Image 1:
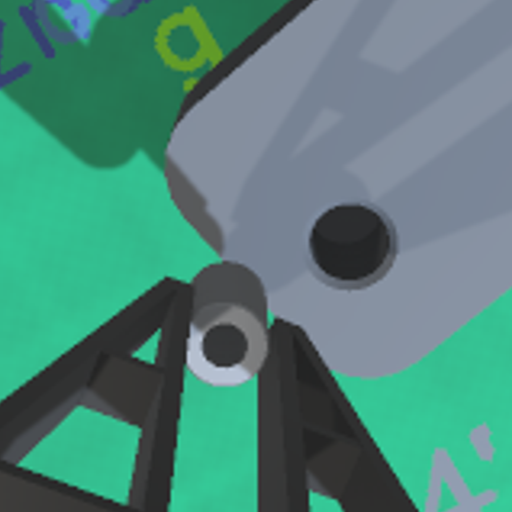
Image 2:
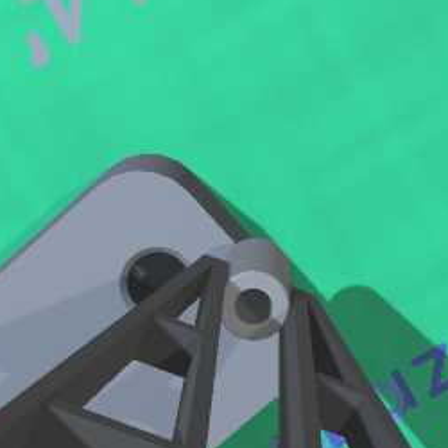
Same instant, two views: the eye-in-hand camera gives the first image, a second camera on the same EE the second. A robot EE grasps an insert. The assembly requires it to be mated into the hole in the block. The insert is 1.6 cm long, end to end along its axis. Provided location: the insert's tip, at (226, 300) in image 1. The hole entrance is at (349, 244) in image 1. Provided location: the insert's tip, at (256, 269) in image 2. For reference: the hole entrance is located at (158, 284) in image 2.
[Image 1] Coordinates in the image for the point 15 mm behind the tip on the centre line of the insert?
(224, 343)
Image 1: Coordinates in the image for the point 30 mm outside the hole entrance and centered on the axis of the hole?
(362, 337)
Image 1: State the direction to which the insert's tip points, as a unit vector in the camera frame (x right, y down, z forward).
[0.00, -0.26, 0.97]
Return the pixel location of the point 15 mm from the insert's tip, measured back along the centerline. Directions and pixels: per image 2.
(253, 304)
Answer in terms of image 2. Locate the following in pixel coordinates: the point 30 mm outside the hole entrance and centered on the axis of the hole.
(140, 347)
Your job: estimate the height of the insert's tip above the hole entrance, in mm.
8 mm
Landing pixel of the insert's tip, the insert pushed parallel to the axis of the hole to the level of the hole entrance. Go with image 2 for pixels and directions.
(255, 256)
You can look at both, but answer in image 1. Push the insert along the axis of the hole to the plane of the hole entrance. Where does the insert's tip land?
(228, 277)
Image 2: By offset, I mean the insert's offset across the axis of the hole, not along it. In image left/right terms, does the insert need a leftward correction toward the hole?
Yes
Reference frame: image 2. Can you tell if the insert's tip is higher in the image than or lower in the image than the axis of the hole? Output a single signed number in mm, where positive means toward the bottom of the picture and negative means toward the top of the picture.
-4
